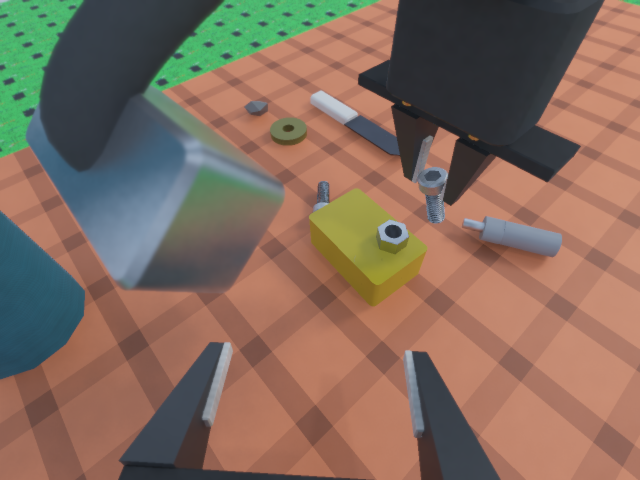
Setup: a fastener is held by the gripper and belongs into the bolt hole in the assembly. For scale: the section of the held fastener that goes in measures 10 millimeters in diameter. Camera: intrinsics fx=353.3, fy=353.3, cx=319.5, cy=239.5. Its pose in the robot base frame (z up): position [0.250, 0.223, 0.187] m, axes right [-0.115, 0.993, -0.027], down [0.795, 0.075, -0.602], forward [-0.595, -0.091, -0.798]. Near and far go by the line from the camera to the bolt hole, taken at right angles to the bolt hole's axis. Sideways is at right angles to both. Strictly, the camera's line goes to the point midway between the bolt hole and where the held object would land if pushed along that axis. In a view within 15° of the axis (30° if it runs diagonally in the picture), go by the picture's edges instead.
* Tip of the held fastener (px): [436, 217]

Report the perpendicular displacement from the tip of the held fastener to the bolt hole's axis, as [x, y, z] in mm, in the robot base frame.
[4.3, -23.9, 0.0]
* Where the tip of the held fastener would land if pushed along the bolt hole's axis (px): [432, 228]
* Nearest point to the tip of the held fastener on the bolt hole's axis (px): [395, 220]
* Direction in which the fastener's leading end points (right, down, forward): [0.30, 0.61, 0.73]
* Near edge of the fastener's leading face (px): [434, 223]

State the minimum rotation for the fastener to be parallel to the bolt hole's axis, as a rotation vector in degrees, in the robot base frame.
[-16, 1, 0]
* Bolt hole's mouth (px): [393, 231]

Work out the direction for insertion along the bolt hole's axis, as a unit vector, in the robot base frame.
[0.00, 0.00, -1.00]

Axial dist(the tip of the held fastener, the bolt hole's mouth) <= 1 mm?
No

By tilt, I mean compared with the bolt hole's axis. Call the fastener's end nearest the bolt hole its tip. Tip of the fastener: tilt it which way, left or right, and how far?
16° to the left

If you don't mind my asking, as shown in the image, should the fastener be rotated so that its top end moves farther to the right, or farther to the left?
Its top end should move 16° farther to the right.

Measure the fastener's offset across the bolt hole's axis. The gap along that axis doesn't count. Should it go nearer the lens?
Yes

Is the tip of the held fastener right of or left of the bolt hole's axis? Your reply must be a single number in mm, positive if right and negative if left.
22.0
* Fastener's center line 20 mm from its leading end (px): [434, 194]
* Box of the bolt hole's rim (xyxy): [384, 224, 402, 238]

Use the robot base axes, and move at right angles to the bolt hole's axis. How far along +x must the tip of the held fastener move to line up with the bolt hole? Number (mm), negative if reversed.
4.3
